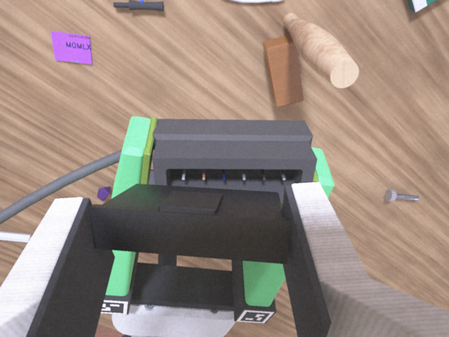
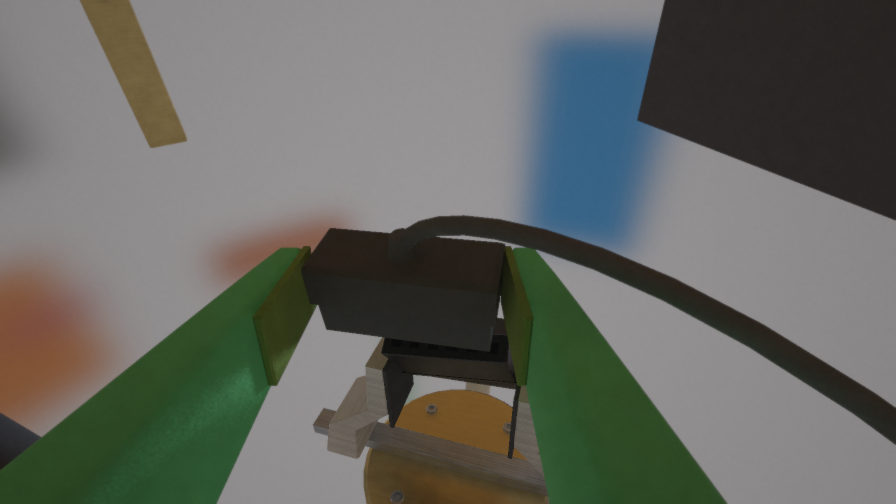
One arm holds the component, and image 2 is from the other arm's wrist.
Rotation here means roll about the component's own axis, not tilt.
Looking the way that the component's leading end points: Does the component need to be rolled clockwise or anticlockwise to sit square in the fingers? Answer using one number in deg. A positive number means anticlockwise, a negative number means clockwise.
6
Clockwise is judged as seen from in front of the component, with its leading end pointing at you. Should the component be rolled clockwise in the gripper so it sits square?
yes
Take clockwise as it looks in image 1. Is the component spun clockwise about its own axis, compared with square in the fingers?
yes
